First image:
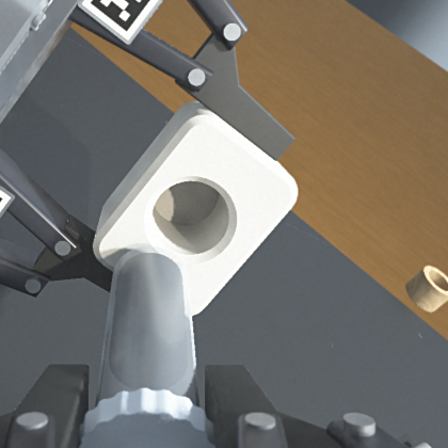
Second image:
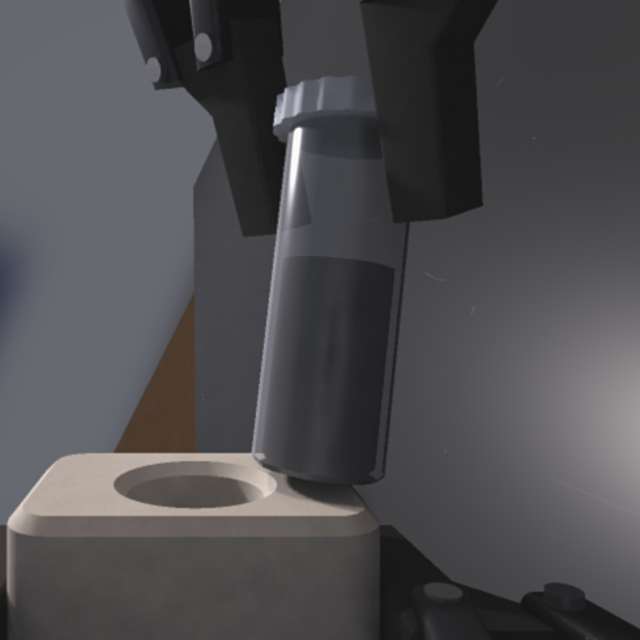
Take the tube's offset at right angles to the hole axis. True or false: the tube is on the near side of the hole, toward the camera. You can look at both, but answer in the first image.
False

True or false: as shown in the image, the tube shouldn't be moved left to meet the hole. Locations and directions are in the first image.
True

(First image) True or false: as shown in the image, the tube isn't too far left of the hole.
False

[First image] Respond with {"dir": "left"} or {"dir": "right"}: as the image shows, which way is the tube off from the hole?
{"dir": "left"}

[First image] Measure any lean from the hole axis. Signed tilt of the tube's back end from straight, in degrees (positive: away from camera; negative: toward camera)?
+8°

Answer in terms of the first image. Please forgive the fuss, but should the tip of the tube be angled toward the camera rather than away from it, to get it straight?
No
